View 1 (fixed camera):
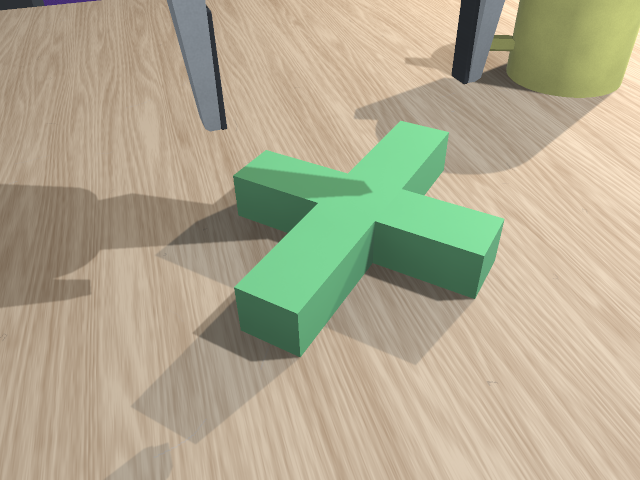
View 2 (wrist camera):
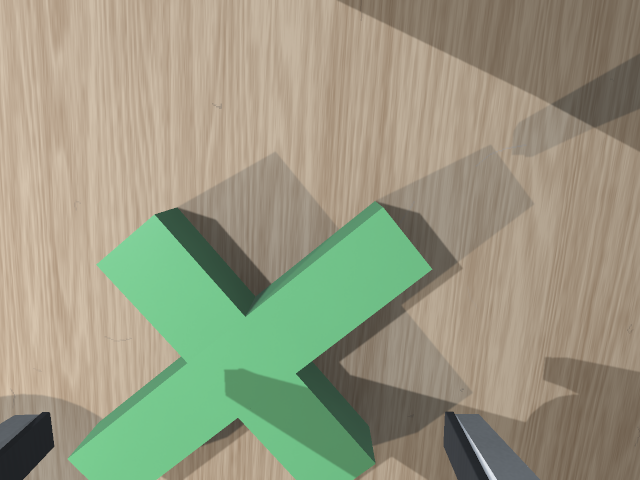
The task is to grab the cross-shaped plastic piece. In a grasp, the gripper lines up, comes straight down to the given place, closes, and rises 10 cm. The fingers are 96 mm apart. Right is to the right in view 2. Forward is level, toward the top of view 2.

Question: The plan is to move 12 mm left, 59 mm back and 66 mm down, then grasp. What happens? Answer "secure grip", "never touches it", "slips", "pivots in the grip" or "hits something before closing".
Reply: hits something before closing

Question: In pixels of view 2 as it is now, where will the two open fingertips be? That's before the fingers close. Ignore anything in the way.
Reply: (136, 462) and (364, 462)

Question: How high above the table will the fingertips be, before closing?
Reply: 12 mm

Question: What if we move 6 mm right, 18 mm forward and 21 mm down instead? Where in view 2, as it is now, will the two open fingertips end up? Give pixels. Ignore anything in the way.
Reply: (110, 328) and (447, 327)

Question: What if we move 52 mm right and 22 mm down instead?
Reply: (273, 384) and (599, 383)

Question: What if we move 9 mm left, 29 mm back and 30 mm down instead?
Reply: (92, 453) and (386, 453)

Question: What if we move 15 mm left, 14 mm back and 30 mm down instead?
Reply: (69, 411) and (369, 410)

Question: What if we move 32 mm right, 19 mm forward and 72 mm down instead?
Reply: (237, 277) and (477, 276)
